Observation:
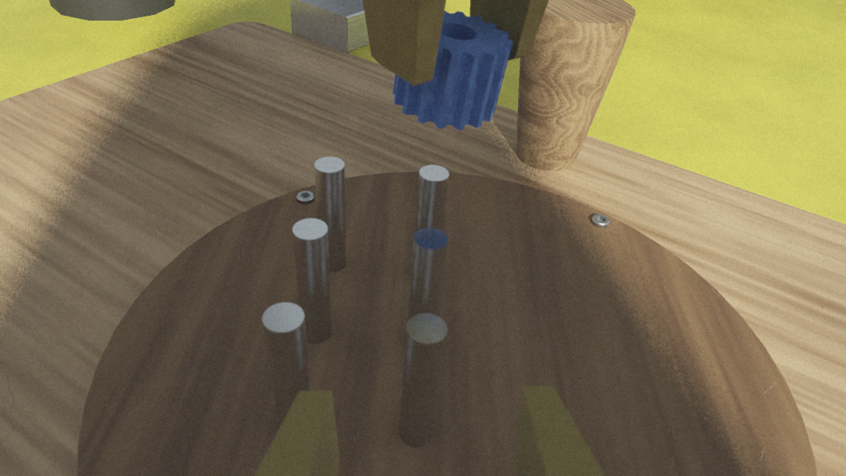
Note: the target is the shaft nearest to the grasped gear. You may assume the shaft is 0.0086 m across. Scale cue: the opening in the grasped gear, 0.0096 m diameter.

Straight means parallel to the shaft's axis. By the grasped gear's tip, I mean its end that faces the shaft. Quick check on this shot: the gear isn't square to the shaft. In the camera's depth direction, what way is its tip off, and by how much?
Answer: Away from the camera, 2°
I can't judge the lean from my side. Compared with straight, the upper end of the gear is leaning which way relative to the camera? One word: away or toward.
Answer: toward
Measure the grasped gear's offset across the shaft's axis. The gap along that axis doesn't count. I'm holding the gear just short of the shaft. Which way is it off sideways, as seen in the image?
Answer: Right.
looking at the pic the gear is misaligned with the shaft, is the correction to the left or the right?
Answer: to the left
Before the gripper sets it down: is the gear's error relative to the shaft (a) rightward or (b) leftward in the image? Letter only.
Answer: a
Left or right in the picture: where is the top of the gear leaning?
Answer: Right
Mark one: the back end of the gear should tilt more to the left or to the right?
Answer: left
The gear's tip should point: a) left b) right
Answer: b
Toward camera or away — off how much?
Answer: 0.9 mm toward the camera.
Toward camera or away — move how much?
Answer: 0.9 mm away from the camera.
